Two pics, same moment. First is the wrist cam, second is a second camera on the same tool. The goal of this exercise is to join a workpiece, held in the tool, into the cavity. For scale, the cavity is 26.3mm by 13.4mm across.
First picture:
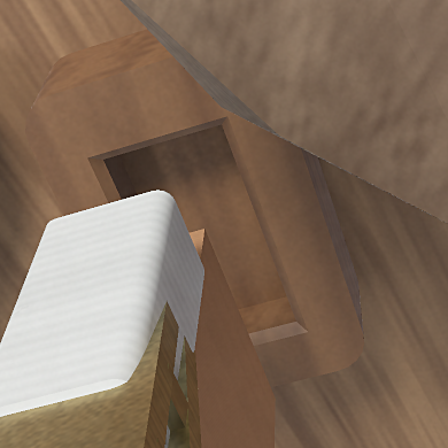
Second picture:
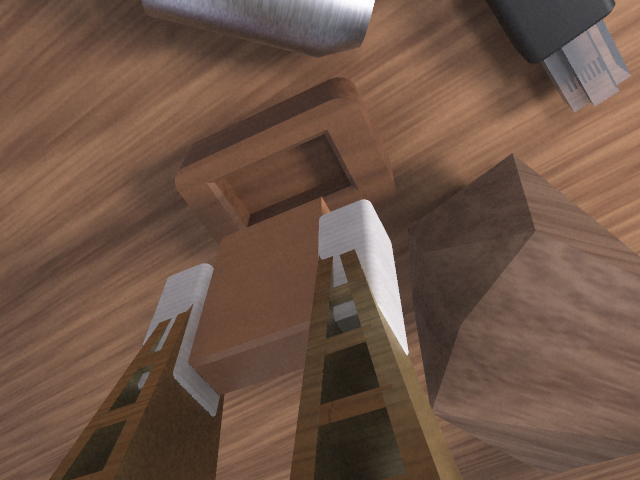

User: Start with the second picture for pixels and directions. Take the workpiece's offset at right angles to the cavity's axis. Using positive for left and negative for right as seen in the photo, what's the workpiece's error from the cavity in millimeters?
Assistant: -0.9 mm
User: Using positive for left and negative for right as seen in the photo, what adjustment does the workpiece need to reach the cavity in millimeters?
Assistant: +0.9 mm
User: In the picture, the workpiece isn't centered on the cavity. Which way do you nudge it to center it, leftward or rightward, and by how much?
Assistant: Leftward, 0.9 mm
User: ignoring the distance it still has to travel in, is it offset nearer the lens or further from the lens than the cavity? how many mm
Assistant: further from the lens, 0.7 mm
